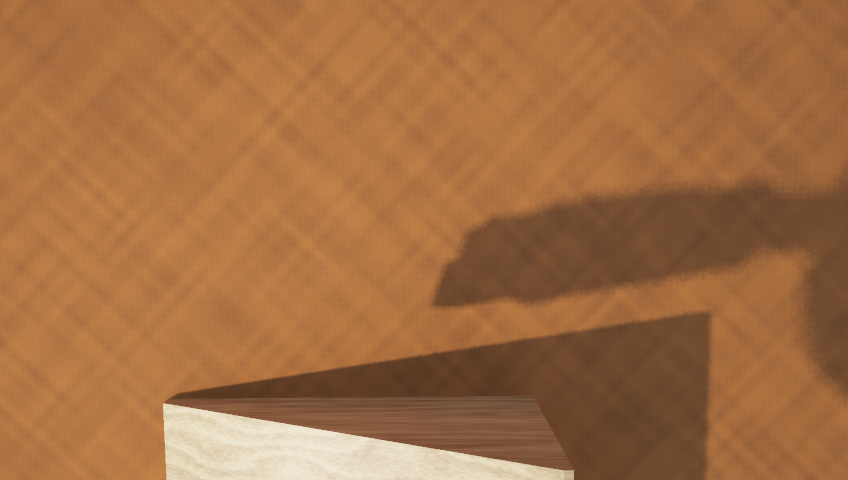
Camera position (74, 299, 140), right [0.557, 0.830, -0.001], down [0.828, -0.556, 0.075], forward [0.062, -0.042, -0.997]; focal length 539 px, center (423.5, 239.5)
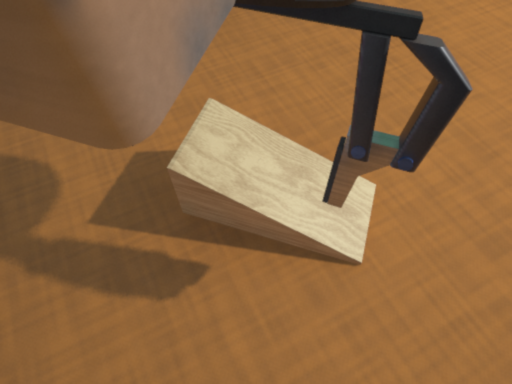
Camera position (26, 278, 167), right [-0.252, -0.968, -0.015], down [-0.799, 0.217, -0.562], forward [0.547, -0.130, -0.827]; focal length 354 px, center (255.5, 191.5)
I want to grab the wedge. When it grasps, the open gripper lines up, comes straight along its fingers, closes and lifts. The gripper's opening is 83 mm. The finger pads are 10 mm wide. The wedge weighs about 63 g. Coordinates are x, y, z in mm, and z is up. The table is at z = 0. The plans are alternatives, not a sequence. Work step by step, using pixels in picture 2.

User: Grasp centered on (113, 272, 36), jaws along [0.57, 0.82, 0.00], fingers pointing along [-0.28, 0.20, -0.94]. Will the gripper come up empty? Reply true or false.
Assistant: Open fingertips: (142, 172) and (315, 225)
Their height above the table: 36 mm
Way in: clear.
The fingers overlap it by 5 mm from their tips.
They meet a corner or a slope.
That's too steep for friction to hold.
Answer: true

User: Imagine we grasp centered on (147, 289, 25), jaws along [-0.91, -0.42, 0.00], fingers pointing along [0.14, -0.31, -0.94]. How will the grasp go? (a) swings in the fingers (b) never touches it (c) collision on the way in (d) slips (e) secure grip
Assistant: Open fingertips: (140, 120) and (228, 217)
Their height above the table: 25 mm
Way in: clear.
The fingers overlap it by 18 mm from their tips.
They meet a corner or a slope.
That's too steep for friction to hold.
Answer: d
